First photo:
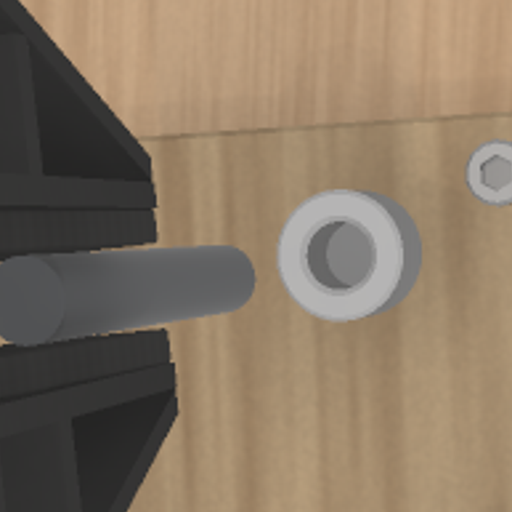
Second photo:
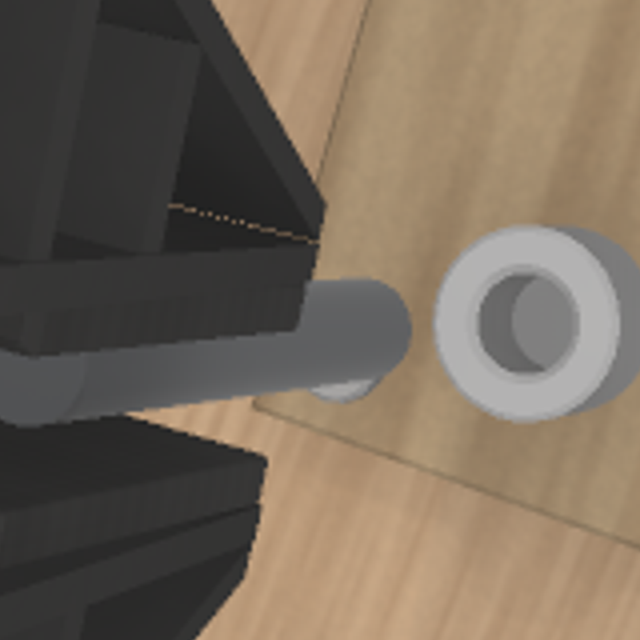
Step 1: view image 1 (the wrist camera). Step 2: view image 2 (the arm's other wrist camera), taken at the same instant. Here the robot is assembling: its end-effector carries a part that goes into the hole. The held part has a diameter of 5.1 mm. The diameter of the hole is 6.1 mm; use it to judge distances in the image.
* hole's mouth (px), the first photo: [337, 255]
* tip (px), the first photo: [223, 278]
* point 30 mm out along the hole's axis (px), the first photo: [232, 265]
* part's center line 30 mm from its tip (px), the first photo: [59, 297]
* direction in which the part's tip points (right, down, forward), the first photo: [0.33, -0.10, 0.94]
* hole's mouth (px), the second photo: [522, 324]
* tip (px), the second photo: [363, 329]
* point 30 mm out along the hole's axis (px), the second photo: [335, 342]
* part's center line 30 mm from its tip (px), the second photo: [86, 353]
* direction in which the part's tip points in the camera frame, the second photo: [0.37, -0.10, 0.92]
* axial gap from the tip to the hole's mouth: 29.3 mm
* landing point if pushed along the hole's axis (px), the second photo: [542, 313]
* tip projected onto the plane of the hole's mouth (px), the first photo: [327, 267]
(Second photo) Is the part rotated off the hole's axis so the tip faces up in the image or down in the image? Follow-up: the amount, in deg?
0°
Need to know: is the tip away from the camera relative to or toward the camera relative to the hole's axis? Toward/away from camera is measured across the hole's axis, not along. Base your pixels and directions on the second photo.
toward
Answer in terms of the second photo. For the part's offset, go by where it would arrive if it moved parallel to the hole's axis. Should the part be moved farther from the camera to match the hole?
Yes
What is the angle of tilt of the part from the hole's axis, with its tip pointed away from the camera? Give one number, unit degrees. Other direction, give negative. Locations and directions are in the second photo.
0
